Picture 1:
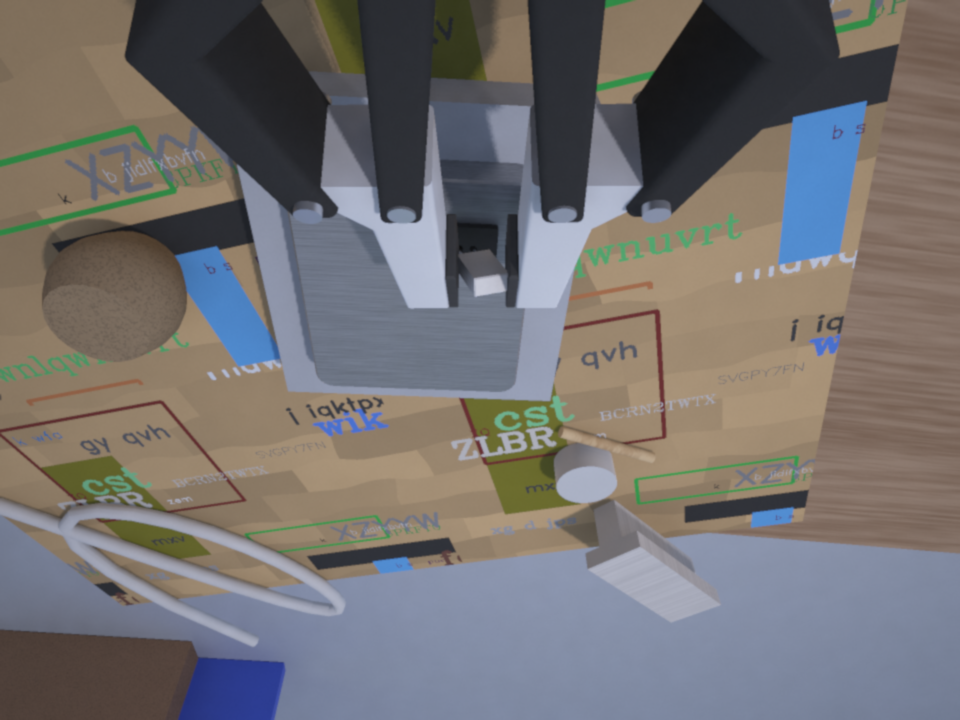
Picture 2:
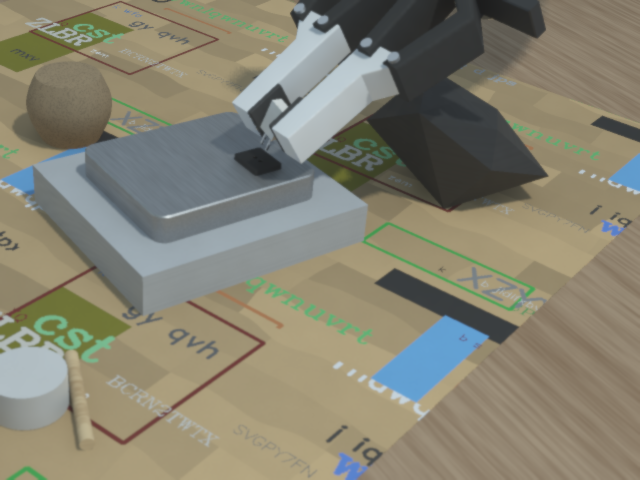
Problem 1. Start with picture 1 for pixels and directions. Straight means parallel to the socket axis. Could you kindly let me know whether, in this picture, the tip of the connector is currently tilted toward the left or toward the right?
The tip is tilted toward the left.

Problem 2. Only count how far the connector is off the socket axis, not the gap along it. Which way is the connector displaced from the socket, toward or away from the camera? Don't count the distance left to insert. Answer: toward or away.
toward

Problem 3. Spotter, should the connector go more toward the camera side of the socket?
No

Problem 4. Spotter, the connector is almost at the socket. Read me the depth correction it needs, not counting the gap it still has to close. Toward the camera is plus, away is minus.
-2.8 mm

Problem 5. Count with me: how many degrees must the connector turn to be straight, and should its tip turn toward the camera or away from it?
9 degrees, toward the camera.
